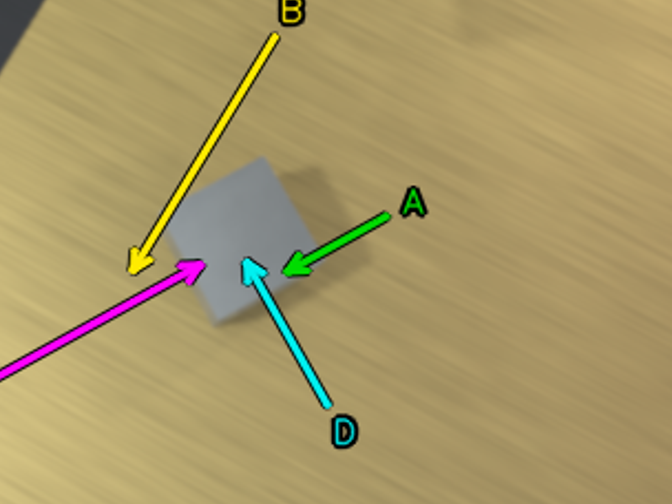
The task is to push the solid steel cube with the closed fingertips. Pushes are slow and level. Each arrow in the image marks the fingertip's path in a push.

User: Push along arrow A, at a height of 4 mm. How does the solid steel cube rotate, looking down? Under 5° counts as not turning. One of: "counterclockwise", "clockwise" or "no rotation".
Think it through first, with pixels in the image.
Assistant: The push goes from (386, 216) to (287, 271).
In the image, it goes mostly left.
The center of mass is at (237, 244). Projected to the push's height, it's at (235, 250).
The push's line passes below the center of mass.
Pushing left, below the center of mass, turns it clockwise.
Answer: clockwise
